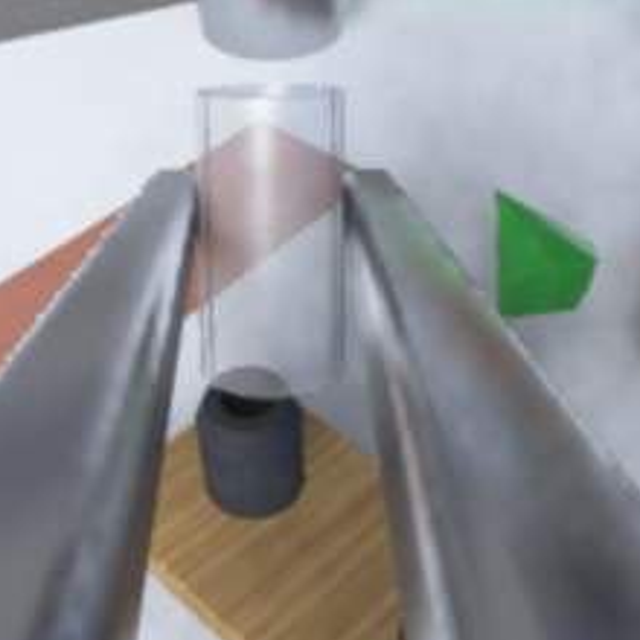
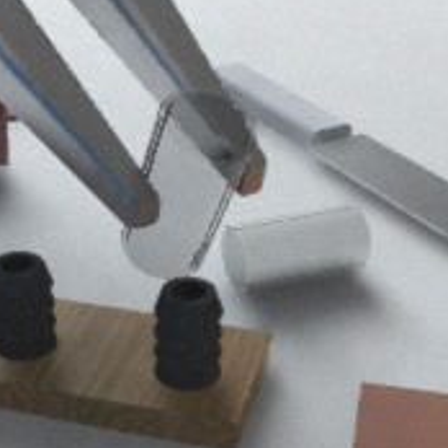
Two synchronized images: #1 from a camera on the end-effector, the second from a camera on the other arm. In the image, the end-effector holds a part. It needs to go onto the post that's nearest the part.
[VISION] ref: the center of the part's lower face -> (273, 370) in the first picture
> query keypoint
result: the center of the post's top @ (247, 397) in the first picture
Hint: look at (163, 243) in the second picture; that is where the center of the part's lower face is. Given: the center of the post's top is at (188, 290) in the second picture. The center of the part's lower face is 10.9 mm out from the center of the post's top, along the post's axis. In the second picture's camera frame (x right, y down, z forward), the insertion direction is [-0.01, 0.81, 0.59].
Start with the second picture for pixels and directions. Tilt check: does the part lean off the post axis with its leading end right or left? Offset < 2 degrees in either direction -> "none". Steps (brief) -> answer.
Leading end at (163, 243)
30 mm back along its center line: (198, 150)
If it were straight, that would be at (163, 106)
The difference has a component of 34.9 px right
At about 5.25 px/mm, that's 34.9 / 5.25 = 6.6 mm
Its top leans asin(6.6 / 30) = 13° that way, so its leading end points left
Answer: Left
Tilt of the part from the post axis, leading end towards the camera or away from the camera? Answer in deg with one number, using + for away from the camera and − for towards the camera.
25
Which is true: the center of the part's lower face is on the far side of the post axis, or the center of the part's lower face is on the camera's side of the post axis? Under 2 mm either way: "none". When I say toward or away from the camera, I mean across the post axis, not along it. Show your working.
The second picture: leading end at (163, 243), post at (188, 290)
The first picture: leading end at (273, 370), post at (247, 397)
Let g be the gap along the axis, d the offset away from the second picture's camera, and s the offset to the right in the second picture
s ≈ -5.5 mm
In the second picture it looks 9.9 mm out along the axis: 0.85 g + 0.52 d + 0.01 s = 9.9
In the first picture it looks 3.3 mm out along the axis: 0.62 g - 0.64 d + 0.46 s = 3.3
Solving: g = 10.9 mm, d = 1.4 mm
Answer: none
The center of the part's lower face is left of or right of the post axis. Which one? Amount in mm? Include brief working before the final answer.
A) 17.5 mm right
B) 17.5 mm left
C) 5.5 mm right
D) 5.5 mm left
Leading end at (163, 243), post at (188, 290)
Gap along the axis ≈ 10.9 mm
Pushed straight on, it lands at (163, 287)
Its miss has a component of 25.2 px left
Scale that way ≈ 4.59 px/mm
Offset = 25.2 / 4.59 = 5.5 mm
Answer: D
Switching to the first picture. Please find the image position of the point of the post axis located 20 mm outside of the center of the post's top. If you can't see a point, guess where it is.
(238, 302)
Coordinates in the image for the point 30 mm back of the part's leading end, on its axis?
(270, 145)
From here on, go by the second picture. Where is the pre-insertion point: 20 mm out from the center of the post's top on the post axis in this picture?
(190, 207)
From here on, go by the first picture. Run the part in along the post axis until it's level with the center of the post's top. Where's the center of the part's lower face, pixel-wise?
(275, 419)
